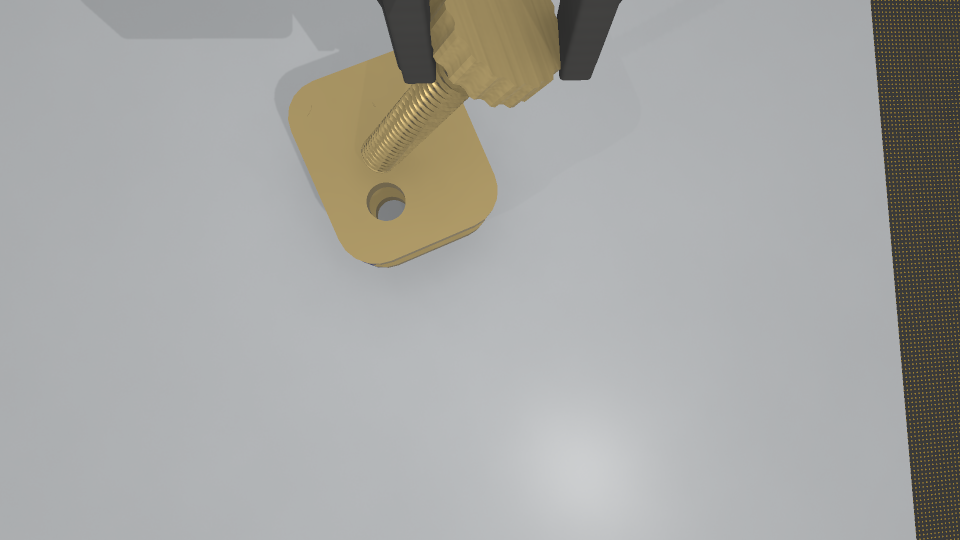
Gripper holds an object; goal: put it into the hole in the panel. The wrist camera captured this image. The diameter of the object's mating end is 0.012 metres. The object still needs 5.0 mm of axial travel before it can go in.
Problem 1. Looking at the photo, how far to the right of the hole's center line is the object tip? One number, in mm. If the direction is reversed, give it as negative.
-2
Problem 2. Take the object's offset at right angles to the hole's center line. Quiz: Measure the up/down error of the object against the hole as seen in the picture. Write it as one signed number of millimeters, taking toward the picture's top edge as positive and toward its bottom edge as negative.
+14 mm
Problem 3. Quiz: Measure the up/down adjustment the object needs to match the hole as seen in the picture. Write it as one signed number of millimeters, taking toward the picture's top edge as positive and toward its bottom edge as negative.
-14 mm
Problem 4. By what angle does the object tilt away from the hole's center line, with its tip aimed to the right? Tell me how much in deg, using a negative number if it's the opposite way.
-27
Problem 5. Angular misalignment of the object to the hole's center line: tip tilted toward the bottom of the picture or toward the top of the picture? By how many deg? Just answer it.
8 degrees down
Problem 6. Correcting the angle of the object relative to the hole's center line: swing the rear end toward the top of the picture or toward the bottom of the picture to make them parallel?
Down
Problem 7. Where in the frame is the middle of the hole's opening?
[386, 201]
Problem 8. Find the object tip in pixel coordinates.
[378, 156]
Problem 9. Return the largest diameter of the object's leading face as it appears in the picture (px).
38
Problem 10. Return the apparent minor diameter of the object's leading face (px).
31
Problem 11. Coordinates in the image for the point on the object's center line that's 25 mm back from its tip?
[411, 121]
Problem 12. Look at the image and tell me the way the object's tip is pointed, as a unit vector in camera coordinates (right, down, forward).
[-0.54, 0.18, 0.82]
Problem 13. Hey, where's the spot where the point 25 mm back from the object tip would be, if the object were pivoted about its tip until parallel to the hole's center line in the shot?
[366, 129]
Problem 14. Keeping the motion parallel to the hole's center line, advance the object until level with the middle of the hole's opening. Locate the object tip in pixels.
[380, 160]
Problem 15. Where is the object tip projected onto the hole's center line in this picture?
[384, 198]
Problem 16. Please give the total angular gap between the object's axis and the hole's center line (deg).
29
